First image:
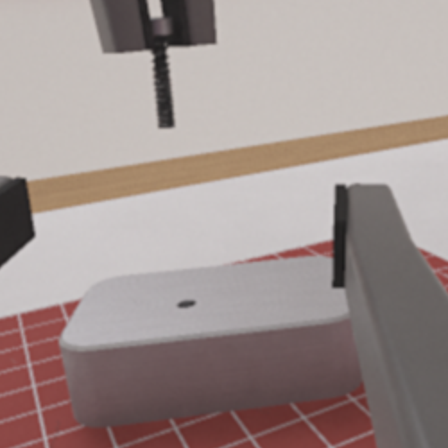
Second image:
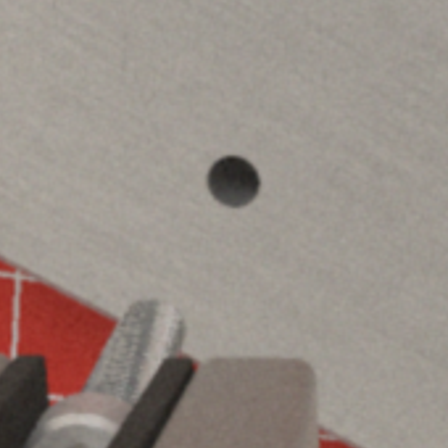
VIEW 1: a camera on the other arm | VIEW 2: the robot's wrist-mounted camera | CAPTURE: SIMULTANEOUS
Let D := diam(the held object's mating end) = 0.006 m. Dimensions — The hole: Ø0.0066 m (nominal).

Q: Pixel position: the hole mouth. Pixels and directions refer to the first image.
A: (186, 304)

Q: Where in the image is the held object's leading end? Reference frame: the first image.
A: (166, 127)

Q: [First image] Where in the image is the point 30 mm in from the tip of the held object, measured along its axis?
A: (157, 28)

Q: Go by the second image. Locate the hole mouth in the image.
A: (233, 181)

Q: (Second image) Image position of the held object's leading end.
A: (153, 327)

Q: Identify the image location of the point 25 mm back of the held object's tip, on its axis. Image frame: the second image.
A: (103, 432)

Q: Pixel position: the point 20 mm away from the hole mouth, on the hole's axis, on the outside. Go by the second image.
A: (207, 222)

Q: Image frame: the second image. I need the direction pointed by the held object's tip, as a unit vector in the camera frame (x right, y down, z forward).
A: [-0.05, -0.39, 0.92]

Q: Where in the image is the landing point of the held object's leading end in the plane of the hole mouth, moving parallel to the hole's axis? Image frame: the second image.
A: (246, 176)

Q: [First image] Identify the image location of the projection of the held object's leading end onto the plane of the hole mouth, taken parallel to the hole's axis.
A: (189, 302)

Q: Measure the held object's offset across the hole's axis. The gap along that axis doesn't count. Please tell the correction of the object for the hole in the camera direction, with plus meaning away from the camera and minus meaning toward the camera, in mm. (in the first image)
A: -1 mm

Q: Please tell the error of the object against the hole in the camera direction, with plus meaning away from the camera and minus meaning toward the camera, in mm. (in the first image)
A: +1 mm

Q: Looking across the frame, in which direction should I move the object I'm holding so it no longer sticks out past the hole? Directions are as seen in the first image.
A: To the left.

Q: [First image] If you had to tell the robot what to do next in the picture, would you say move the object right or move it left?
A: I'd say move it left.

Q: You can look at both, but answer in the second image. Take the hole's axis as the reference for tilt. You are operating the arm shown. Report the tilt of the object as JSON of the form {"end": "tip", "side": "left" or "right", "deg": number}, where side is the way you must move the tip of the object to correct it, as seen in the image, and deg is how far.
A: {"end": "tip", "side": "right", "deg": 2}

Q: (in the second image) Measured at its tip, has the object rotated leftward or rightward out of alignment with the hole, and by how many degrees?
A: Leftward, 2°
